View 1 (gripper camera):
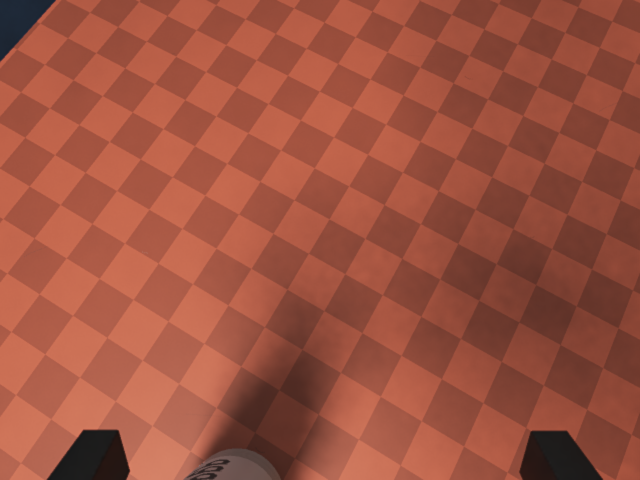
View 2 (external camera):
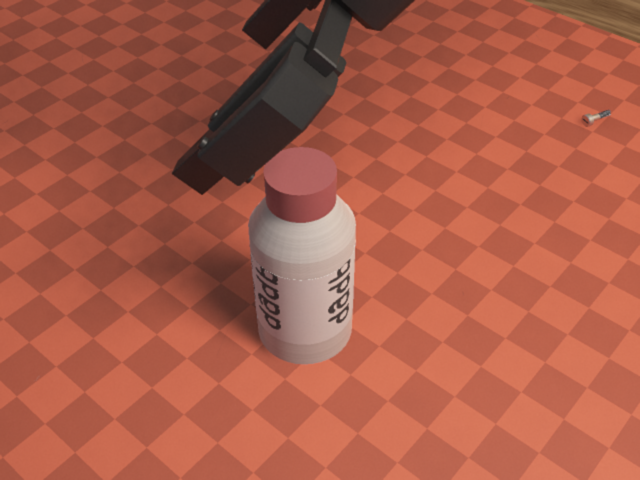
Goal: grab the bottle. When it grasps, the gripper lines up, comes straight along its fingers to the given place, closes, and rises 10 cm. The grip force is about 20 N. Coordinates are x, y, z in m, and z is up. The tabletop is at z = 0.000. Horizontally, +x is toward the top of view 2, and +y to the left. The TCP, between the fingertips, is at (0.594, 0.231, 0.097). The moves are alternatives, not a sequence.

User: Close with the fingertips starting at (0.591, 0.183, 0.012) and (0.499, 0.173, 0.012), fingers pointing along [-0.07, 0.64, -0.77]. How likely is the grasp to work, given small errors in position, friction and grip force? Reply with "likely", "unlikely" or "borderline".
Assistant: unlikely

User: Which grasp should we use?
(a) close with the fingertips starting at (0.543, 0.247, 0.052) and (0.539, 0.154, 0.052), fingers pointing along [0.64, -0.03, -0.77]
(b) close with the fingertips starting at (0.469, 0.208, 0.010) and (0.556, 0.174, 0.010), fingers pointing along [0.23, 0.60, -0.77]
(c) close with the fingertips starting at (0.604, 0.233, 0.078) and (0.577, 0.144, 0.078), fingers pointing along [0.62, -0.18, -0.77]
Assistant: (a)

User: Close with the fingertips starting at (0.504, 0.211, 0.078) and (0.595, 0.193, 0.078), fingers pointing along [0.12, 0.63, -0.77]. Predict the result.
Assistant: It's held firmly, and lifts cleanly.

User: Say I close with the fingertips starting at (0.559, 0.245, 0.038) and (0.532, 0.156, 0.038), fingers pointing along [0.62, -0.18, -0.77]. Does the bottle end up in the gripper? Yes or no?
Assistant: Yes

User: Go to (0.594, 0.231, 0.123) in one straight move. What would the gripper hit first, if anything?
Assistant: Nothing

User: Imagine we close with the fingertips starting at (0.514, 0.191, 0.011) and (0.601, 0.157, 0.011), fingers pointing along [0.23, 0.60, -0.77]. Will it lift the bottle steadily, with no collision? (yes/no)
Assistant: no

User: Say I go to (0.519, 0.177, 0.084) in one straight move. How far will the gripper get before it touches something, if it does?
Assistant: All the way

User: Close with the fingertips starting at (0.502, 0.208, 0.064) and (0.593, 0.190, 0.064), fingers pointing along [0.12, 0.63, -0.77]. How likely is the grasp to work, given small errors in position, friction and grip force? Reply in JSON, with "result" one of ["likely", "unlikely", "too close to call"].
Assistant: {"result": "likely"}

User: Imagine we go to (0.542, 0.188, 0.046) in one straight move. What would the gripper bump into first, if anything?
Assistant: Nothing

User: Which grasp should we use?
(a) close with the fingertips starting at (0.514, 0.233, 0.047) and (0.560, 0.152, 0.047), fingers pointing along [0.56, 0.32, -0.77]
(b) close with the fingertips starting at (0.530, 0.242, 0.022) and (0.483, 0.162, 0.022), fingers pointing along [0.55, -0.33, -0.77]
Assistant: (a)

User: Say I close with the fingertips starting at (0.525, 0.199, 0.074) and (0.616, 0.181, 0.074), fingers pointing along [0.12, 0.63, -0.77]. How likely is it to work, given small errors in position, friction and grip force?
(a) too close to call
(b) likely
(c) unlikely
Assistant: a
